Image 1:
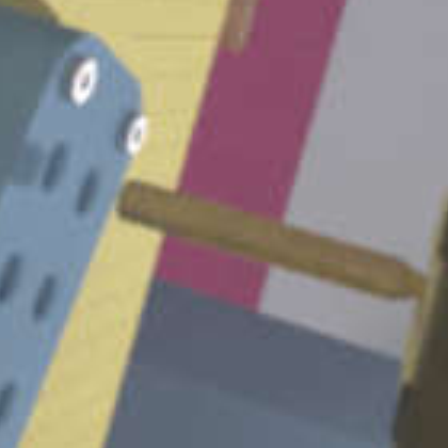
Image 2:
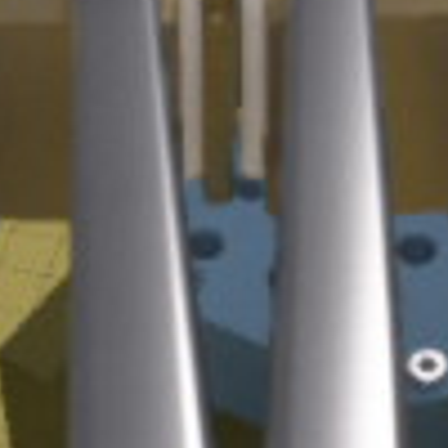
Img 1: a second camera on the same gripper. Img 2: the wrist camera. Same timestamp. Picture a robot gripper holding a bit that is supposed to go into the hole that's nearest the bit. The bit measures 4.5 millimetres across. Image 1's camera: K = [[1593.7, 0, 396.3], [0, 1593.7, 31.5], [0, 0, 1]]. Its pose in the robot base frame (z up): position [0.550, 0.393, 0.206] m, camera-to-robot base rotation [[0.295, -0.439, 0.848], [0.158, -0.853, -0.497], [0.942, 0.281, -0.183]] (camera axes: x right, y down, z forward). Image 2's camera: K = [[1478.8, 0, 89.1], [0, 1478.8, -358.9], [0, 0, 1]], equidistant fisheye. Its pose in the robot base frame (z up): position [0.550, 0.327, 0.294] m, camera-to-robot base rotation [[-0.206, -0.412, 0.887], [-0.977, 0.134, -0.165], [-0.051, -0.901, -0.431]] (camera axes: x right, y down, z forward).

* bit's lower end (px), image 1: (122, 198)
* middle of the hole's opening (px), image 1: (56, 167)
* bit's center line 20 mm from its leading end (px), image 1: (303, 252)
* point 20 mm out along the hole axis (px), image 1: (233, 225)
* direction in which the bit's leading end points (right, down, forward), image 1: [-0.95, -0.26, 0.14]
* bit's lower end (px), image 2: (218, 195)
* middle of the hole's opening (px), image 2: (203, 243)
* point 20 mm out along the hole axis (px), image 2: (203, 136)
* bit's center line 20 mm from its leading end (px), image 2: (217, 76)
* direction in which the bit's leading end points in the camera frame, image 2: [0.05, 0.92, 0.39]
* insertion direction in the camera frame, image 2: [0.05, 0.90, 0.43]
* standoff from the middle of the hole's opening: 7.1 mm
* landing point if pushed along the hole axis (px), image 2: (218, 232)
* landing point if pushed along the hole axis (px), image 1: (61, 177)

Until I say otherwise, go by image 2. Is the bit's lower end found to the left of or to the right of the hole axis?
right

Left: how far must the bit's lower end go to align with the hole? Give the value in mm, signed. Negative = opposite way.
1.8

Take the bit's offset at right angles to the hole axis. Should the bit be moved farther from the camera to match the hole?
No

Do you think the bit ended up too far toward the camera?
No

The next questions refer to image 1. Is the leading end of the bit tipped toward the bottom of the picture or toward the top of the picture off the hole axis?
down

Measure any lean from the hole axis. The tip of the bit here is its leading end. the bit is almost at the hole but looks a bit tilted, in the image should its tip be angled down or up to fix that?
its tip should be angled up.
